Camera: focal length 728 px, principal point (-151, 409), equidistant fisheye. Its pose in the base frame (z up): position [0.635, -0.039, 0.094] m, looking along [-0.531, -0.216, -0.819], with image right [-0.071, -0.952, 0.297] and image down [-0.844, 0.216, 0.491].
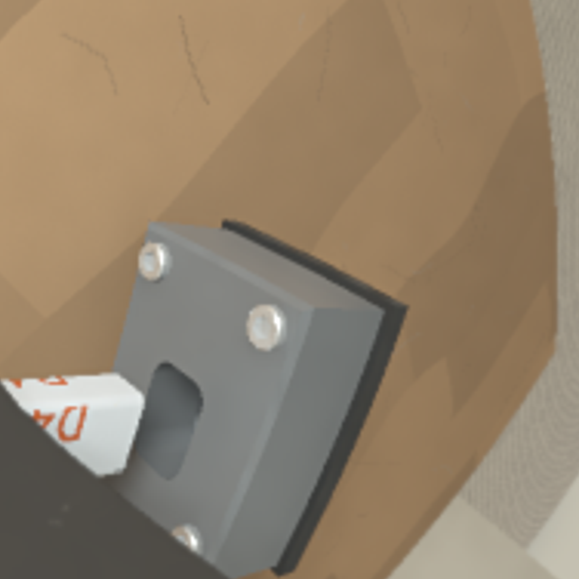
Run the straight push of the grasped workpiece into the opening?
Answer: Yes. It's lined up and straight, so slide it straight in.
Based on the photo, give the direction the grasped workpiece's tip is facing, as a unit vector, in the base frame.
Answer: [-0.17, -0.99, 0.00]
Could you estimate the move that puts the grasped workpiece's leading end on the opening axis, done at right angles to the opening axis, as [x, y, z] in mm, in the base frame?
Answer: [-0.8, 0.1, -0.3]
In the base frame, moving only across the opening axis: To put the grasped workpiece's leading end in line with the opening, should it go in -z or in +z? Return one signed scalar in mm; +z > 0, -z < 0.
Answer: 0
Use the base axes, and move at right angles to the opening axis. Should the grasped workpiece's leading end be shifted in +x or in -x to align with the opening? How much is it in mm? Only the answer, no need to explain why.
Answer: -x, 1 mm
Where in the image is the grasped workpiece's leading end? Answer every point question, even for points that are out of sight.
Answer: (120, 423)
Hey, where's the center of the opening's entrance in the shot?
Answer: (166, 421)
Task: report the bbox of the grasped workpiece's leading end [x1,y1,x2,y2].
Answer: [96, 375, 145, 471]
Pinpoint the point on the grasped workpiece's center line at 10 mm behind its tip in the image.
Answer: (68, 428)
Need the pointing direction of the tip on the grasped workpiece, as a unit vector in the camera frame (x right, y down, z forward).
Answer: [0.95, -0.07, 0.30]
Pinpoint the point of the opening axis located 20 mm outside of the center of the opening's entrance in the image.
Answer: (69, 431)
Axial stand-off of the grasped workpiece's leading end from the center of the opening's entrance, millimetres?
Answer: 11 mm
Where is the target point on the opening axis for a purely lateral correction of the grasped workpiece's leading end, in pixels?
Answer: (117, 426)
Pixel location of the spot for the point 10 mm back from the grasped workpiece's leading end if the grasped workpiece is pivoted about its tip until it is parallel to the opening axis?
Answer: (68, 428)
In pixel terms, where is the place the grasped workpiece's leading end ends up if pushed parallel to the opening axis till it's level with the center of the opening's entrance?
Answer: (169, 418)
